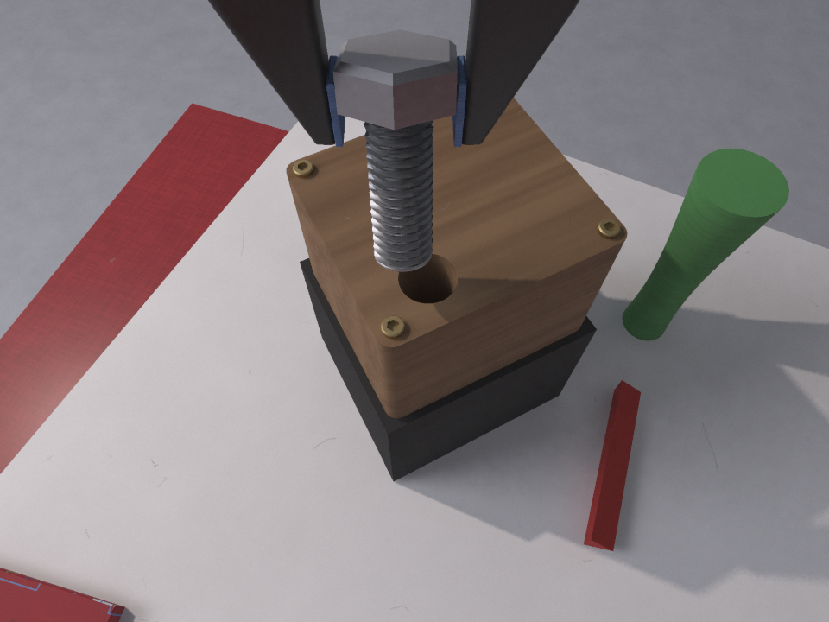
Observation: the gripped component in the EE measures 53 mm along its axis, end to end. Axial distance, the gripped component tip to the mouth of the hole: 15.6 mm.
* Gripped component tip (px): [403, 254]
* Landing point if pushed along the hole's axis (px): [404, 285]
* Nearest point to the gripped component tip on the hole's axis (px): [429, 246]

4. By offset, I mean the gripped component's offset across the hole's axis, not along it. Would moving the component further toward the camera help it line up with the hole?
No

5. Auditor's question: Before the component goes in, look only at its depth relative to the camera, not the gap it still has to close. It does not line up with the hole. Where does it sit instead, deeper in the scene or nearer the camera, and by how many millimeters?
Nearer the camera, 3 mm
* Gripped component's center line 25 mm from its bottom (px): [400, 171]
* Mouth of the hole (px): [427, 278]
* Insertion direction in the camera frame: [0.00, 0.49, 0.87]

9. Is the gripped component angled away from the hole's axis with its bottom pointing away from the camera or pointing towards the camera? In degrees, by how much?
18 degrees towards

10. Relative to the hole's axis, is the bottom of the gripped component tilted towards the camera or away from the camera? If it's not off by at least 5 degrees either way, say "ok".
Towards
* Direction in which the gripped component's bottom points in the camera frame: [0.01, 0.73, 0.68]
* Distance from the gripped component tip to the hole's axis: 7 mm
